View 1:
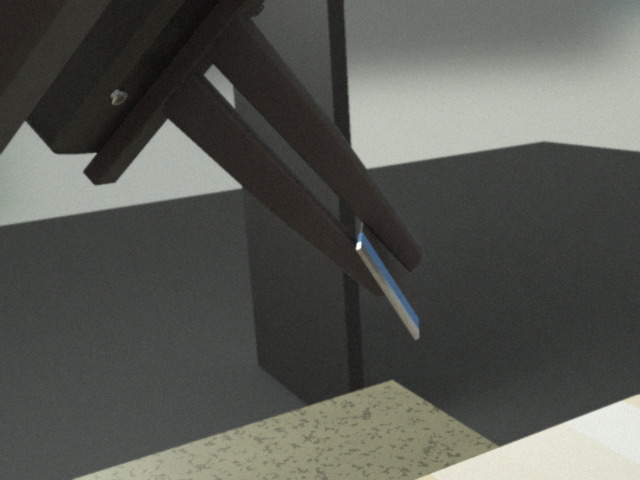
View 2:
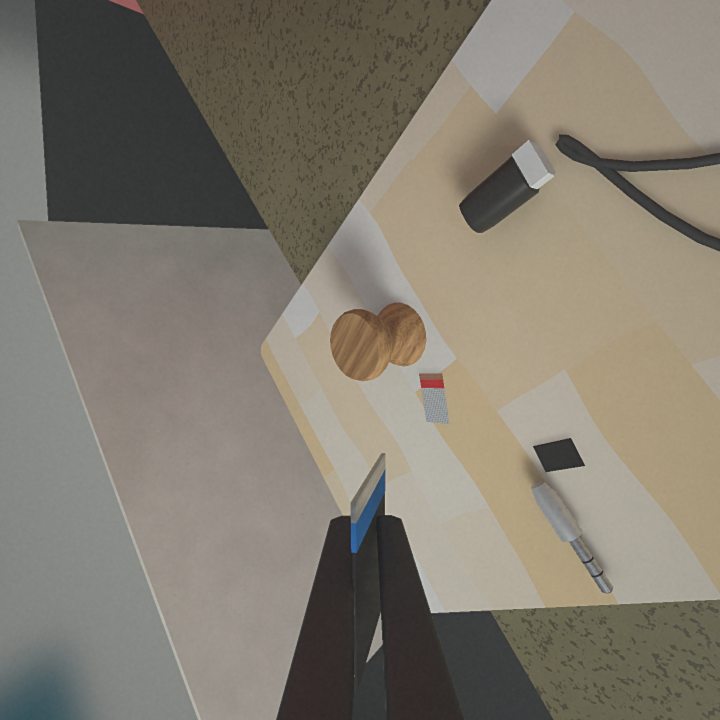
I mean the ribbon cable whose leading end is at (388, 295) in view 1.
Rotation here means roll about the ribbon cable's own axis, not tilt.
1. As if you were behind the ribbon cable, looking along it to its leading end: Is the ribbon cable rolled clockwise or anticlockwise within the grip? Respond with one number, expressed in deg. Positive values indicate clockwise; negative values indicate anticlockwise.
-16
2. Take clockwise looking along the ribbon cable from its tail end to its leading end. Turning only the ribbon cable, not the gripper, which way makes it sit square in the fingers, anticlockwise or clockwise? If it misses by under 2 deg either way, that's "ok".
clockwise
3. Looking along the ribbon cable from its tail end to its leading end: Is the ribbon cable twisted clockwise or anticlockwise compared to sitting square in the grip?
anticlockwise
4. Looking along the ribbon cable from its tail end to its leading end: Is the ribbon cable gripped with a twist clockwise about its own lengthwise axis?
no
